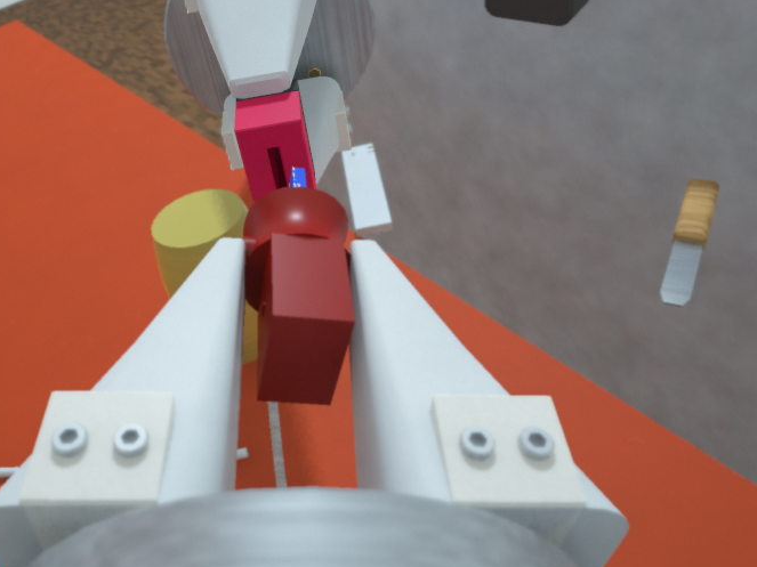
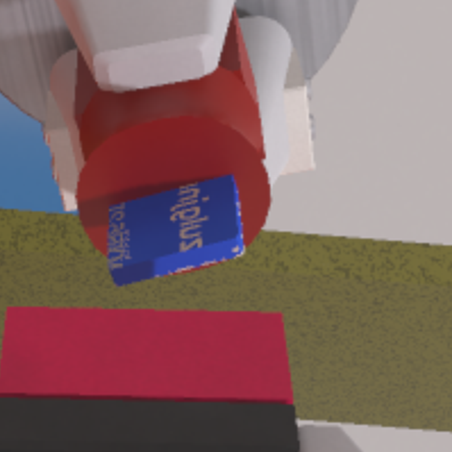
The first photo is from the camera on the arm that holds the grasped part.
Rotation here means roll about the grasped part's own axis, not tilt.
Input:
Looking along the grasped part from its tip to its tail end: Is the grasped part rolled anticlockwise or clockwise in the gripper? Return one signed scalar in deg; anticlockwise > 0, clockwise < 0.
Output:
7

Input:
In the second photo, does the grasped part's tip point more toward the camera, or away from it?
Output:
toward

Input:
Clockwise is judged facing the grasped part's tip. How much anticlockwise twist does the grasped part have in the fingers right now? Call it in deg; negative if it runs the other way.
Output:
7

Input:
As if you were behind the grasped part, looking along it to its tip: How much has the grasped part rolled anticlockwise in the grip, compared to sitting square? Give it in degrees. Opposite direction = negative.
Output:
-7
